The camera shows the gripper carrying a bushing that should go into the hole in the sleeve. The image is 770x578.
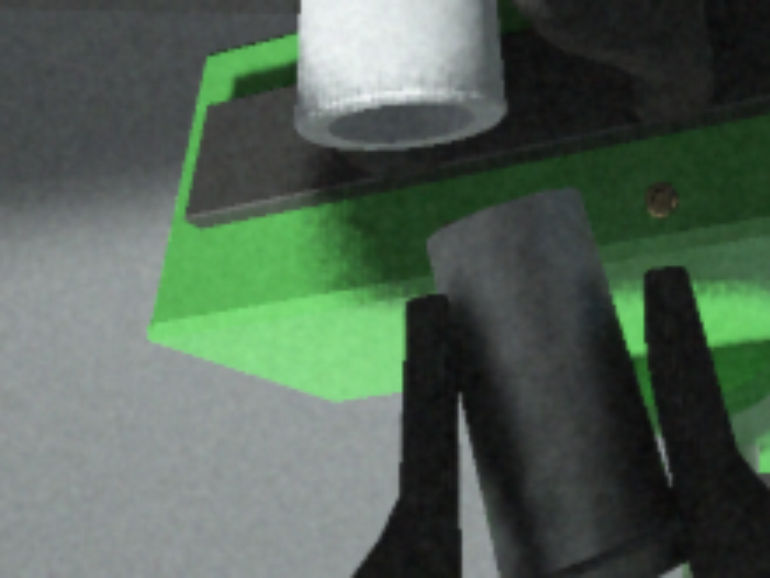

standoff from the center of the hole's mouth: 11.8 mm
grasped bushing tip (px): [504, 218]
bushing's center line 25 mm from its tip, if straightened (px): [529, 528]

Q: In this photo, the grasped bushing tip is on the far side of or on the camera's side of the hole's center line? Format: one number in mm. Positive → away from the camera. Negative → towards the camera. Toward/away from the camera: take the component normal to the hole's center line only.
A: -5.8

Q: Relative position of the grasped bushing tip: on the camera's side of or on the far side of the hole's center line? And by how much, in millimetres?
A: camera's side, 5.8 mm
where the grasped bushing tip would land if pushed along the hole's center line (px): [494, 101]
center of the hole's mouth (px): [402, 124]

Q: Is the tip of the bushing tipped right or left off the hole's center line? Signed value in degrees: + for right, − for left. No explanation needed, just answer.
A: -11

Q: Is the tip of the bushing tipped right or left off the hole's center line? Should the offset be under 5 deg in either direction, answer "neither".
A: left
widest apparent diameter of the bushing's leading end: 161 px
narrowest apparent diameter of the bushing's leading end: 27 px

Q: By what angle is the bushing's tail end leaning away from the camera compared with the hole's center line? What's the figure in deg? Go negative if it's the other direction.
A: -1
